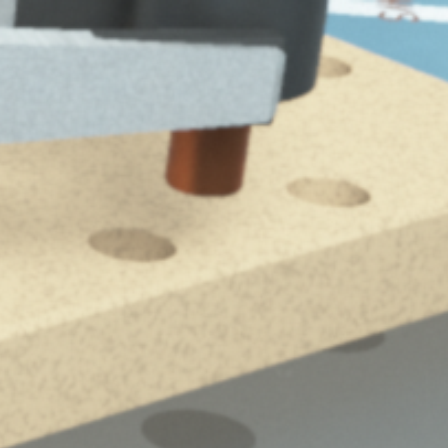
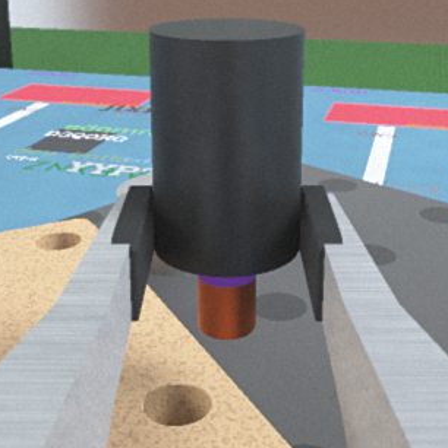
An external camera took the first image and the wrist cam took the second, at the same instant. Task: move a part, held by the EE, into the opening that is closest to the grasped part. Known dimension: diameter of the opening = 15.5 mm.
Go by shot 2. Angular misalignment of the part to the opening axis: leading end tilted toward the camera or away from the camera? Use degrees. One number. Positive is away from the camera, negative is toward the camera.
0

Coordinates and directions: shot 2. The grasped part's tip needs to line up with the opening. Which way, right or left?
left

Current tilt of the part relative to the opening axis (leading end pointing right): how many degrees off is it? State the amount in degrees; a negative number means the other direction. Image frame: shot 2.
0

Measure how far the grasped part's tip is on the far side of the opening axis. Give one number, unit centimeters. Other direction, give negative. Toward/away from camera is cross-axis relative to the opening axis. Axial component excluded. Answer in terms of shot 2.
+0.7

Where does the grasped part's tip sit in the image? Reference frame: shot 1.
(203, 183)

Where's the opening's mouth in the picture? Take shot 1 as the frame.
(132, 244)

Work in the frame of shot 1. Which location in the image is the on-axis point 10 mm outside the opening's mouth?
(139, 191)

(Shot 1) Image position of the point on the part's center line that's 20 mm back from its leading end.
(218, 73)

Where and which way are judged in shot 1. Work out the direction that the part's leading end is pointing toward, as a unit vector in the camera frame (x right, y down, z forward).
[-0.05, 0.88, 0.48]

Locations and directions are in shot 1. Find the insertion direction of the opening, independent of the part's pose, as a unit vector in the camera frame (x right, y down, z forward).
[-0.05, 0.88, 0.48]

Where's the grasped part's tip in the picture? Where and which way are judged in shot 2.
(226, 325)

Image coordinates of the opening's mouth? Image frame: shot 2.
(177, 403)

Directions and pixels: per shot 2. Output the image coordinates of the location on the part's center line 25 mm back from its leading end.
(226, 225)

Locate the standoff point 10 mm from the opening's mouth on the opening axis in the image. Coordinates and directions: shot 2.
(176, 364)

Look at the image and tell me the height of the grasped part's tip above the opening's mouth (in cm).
1.6

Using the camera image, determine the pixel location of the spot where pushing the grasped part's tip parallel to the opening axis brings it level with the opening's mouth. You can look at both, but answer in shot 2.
(226, 385)

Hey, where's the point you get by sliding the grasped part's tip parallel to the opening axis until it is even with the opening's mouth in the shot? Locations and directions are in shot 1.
(191, 268)
